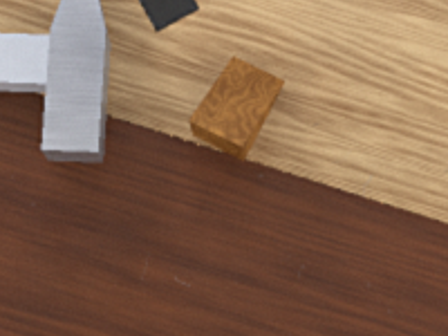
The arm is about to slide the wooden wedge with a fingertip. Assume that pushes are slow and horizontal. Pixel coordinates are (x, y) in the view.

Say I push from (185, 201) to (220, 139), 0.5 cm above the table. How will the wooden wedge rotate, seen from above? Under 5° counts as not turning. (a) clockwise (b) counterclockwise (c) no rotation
c
